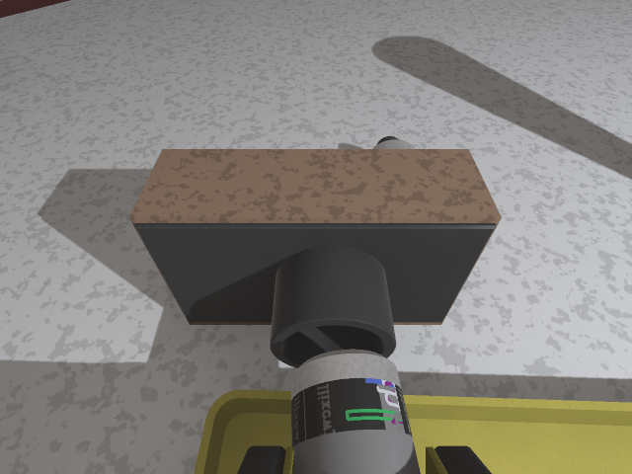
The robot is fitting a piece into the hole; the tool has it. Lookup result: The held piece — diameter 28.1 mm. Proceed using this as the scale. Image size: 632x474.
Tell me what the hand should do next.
Tilt the piece's back end 4° to the left, pivoting on its leading end. Move the piece 2.6 mm to the left and 0.8 mm further from the camera. Then push it straight in.
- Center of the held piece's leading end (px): (343, 369)
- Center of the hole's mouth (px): (332, 349)
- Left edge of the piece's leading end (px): (298, 373)
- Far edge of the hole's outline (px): (334, 369)
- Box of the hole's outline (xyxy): [281, 325, 385, 369]
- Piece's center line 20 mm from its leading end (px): (353, 454)
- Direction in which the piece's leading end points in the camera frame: [-0.07, -0.73, 0.68]
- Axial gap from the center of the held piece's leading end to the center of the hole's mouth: 6.0 mm
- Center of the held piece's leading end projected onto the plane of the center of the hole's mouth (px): (342, 348)
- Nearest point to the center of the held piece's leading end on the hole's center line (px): (333, 371)
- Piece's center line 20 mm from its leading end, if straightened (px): (347, 455)
